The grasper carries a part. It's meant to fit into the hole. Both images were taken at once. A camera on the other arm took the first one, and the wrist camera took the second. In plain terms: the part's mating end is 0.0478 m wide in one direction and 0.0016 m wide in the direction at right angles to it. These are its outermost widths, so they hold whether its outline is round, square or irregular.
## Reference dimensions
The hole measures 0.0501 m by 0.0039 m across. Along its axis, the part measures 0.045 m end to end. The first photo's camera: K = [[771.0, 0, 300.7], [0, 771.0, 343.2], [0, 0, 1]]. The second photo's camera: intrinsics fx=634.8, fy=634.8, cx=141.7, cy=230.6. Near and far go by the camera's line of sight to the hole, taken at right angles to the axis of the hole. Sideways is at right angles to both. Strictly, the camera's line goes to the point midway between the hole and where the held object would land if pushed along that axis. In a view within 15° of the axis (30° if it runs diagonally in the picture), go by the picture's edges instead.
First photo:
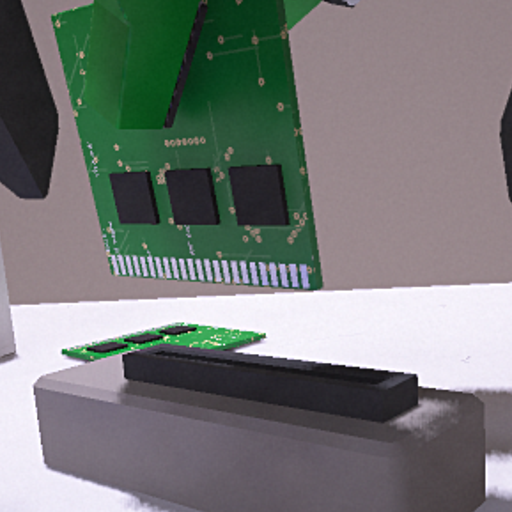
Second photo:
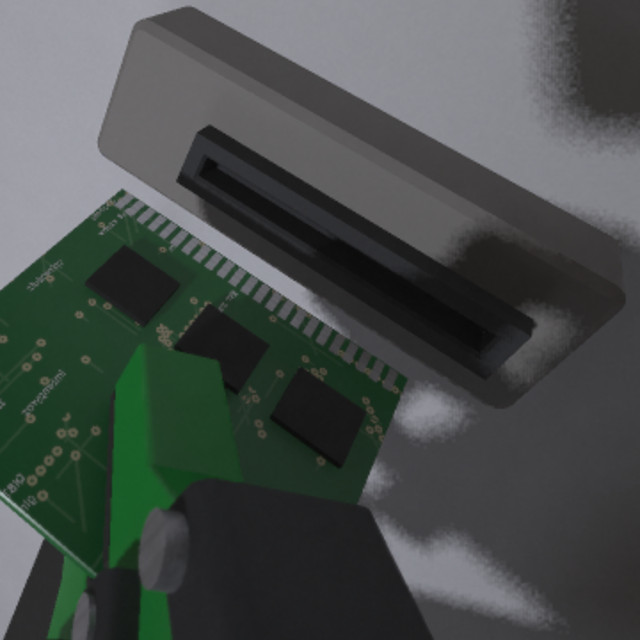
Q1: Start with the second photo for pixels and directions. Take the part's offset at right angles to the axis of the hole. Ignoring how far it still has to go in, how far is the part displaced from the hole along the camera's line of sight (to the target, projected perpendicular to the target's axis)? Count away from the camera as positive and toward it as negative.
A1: +3 mm
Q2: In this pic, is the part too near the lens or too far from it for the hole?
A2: Too far
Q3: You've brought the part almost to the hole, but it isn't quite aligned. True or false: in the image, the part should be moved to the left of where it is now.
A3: False
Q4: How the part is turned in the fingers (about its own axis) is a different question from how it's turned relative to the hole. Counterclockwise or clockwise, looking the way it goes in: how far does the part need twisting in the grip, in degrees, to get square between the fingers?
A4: clockwise, 3 degrees
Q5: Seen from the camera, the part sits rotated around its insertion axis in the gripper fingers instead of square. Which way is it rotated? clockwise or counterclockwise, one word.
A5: counterclockwise
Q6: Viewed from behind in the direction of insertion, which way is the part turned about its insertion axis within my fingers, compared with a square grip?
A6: Anticlockwise
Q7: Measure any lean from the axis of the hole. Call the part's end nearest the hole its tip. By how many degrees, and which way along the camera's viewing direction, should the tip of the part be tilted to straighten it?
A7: 9° away from the camera
